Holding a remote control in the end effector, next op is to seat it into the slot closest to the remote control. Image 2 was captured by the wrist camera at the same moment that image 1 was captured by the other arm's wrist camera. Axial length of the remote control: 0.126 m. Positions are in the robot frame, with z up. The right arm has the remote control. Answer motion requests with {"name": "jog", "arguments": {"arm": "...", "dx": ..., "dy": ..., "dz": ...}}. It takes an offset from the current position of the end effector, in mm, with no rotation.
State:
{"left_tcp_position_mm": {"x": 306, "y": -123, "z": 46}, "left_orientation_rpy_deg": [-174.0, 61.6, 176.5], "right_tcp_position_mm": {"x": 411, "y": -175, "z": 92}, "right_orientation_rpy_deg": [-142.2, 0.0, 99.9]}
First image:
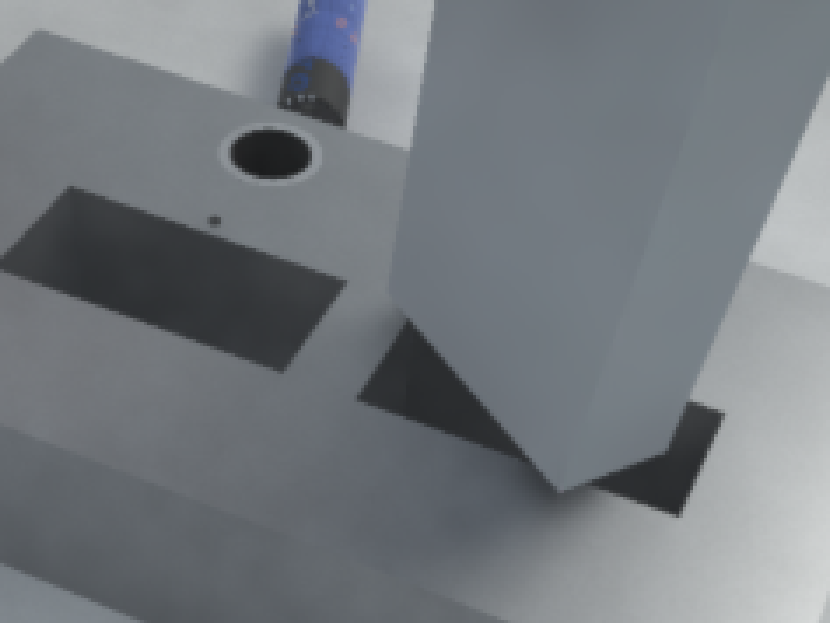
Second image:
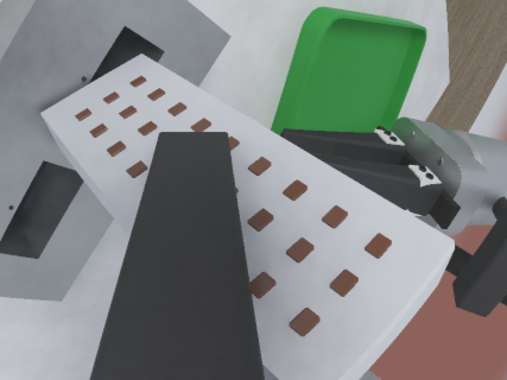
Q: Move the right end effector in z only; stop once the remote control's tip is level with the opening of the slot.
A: {"name": "jog", "arguments": {"arm": "right", "dx": 0, "dy": 0, "dz": -1}}
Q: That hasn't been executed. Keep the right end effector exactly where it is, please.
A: {"name": "jog", "arguments": {"arm": "right", "dx": 0, "dy": 0, "dz": 0}}
